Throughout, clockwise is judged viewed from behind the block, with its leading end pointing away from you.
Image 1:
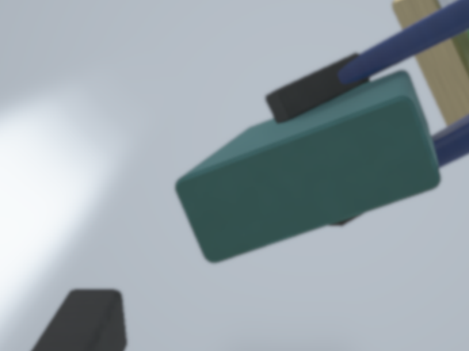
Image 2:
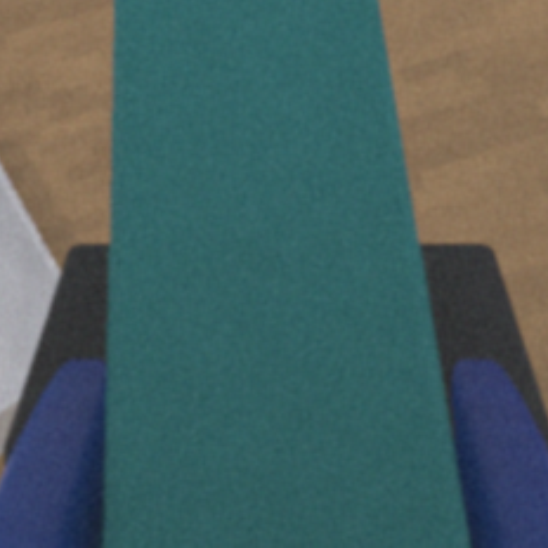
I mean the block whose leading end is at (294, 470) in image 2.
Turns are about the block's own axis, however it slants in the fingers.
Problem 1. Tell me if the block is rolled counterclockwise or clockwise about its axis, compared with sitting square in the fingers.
counterclockwise

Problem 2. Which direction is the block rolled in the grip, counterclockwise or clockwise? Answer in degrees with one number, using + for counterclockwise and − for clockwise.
+4
